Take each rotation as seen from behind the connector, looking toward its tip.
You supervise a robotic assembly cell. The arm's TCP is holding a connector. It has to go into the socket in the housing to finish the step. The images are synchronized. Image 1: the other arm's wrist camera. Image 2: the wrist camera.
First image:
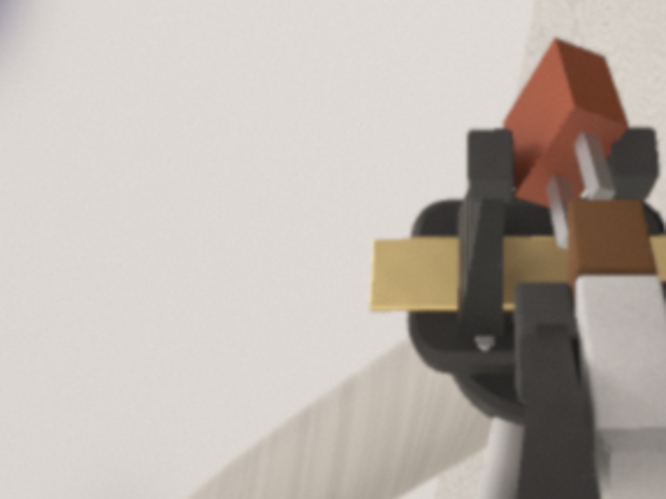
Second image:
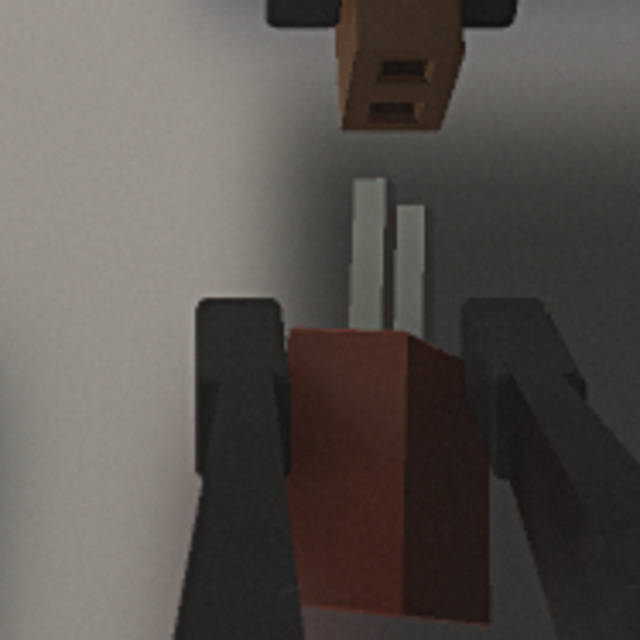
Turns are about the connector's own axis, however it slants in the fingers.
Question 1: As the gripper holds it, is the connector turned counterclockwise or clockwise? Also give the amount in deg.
counterclockwise, 28°

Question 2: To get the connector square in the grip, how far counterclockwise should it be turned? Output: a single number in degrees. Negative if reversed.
-28
